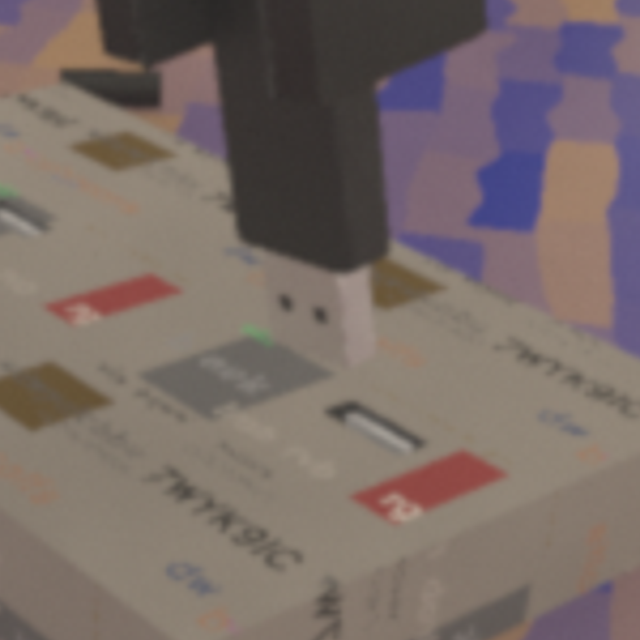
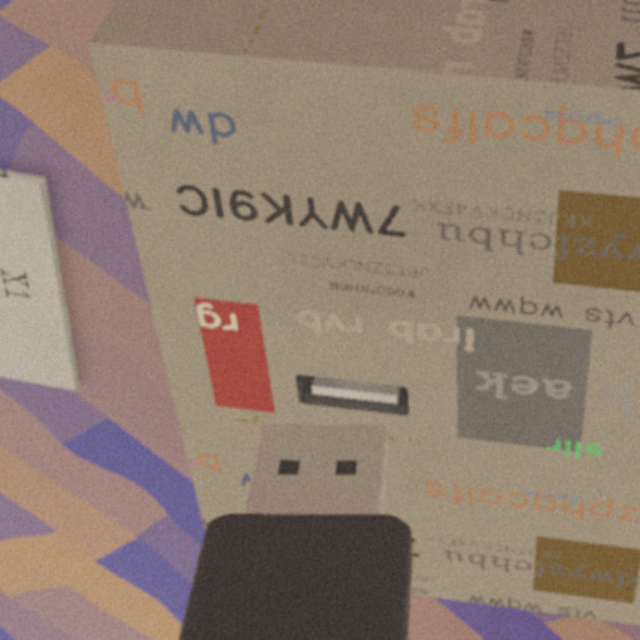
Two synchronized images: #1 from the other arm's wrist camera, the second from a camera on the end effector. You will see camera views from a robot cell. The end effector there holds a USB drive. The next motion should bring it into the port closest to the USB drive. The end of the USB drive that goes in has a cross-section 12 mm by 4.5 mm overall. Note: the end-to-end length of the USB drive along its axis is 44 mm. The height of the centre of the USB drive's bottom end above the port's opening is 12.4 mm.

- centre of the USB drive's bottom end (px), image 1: [323, 348]
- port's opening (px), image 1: [374, 427]
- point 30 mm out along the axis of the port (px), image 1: [405, 181]
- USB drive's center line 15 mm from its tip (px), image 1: [309, 221]
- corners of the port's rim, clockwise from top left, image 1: [320, 411], [352, 399], [430, 443], [398, 456]
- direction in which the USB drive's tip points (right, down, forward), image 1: [0.15, 0.86, 0.49]
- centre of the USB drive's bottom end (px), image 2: [326, 439]
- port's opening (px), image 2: [352, 395]
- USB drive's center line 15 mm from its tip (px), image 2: [306, 568]
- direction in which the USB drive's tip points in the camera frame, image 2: [0.01, -0.50, 0.86]
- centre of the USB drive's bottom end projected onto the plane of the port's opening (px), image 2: [353, 341]
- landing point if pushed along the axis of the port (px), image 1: [313, 447]

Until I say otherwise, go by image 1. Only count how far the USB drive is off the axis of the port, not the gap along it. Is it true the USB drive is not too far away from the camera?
Yes

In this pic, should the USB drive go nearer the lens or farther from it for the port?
Farther

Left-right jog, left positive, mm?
-7 mm

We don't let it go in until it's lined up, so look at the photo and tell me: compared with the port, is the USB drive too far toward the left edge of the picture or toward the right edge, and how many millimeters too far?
Toward the left edge, 7 mm

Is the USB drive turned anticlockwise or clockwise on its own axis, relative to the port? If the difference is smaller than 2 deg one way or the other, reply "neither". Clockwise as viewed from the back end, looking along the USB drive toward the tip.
neither

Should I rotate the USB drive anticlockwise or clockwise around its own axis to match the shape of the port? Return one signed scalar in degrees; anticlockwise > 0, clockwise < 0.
-1

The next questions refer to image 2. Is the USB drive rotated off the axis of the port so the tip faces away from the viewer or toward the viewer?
away
